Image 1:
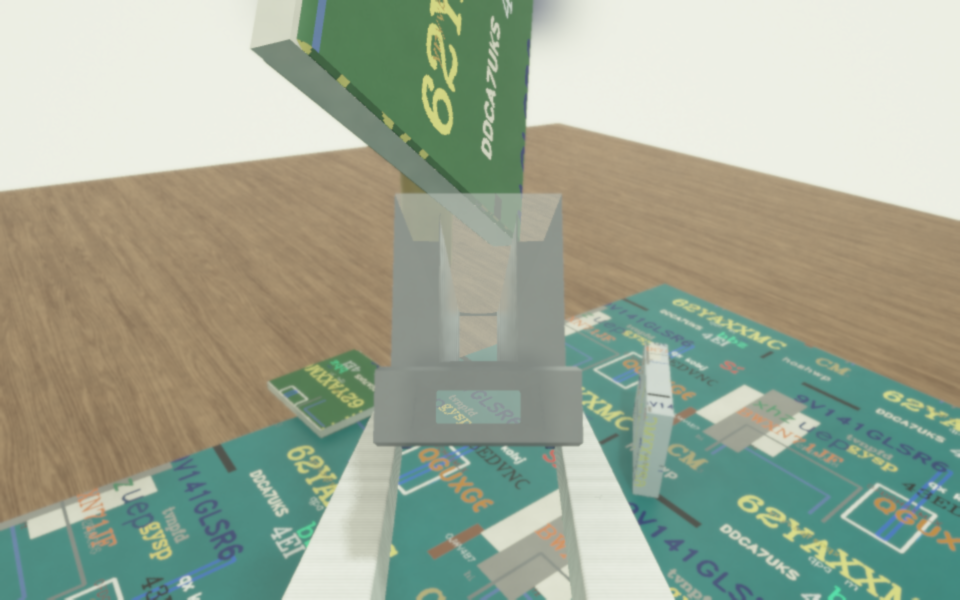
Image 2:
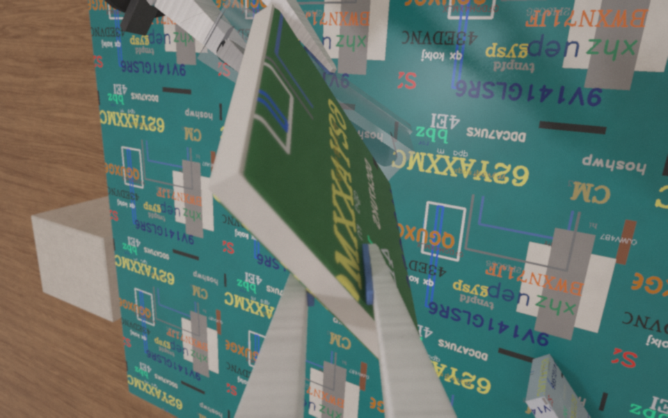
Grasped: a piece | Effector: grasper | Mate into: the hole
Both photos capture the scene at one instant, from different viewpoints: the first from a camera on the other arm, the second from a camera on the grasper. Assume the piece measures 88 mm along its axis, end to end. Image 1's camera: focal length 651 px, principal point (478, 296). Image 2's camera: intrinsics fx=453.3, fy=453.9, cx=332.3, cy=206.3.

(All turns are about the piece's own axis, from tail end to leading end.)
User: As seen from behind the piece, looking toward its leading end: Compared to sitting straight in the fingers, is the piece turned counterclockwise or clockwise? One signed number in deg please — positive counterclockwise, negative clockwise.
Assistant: 28
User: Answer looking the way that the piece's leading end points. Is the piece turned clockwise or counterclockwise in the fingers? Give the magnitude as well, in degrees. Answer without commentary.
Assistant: counterclockwise, 28°
